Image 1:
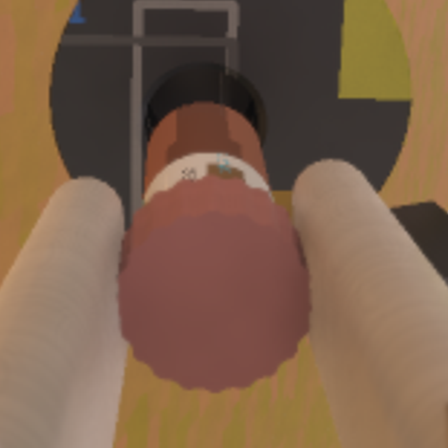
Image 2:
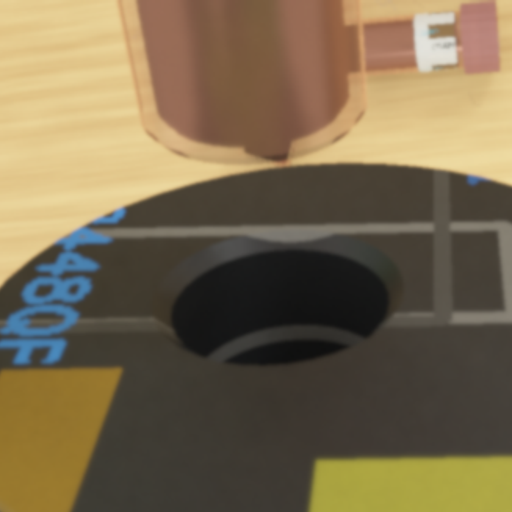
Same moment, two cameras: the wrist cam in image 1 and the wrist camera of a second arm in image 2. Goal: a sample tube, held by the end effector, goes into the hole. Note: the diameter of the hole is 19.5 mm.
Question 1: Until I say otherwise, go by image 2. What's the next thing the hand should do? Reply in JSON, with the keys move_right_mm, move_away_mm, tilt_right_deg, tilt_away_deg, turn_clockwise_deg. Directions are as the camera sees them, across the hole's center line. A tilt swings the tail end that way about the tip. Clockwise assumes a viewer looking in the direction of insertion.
{"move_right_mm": 0.0, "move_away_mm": 0.0, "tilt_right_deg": 0, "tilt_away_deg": 0, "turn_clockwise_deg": 0}
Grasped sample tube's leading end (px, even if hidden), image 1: (204, 155)
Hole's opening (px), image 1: (202, 125)
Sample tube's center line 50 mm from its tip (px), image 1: (213, 296)
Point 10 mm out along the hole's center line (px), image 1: (203, 143)
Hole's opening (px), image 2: (279, 291)
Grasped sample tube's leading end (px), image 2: (256, 119)
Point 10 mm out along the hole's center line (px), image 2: (265, 189)
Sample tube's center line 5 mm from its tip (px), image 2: (248, 57)
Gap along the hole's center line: 16.1 mm
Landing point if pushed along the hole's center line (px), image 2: (279, 291)
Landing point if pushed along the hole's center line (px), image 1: (202, 125)
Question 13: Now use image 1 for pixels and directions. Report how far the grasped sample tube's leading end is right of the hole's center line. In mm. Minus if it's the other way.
0.0
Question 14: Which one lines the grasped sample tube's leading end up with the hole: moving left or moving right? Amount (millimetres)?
0.0 mm
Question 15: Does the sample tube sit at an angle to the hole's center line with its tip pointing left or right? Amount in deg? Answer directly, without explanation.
0 deg
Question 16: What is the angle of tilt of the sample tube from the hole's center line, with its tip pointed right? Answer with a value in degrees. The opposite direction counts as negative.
0
